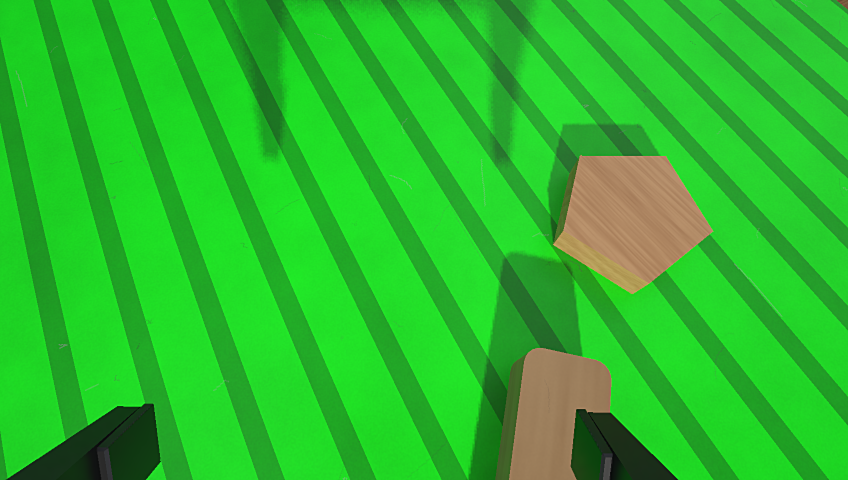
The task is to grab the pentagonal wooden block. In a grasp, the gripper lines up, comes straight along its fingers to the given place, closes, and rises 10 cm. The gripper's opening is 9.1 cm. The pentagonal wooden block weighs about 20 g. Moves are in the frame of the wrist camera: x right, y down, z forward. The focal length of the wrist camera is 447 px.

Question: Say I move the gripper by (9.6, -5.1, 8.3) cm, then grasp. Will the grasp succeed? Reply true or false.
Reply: true

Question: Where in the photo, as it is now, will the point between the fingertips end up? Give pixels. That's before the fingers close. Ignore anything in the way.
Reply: (630, 219)

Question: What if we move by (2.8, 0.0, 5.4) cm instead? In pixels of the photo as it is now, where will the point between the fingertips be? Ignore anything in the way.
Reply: (469, 366)

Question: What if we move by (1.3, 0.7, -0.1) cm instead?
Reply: (426, 466)

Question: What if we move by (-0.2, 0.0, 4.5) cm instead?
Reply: (379, 373)

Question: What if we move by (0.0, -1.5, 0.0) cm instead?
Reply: (366, 367)

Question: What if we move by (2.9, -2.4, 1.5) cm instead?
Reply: (488, 314)

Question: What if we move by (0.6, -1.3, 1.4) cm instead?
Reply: (398, 357)

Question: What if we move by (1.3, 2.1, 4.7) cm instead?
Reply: (424, 435)
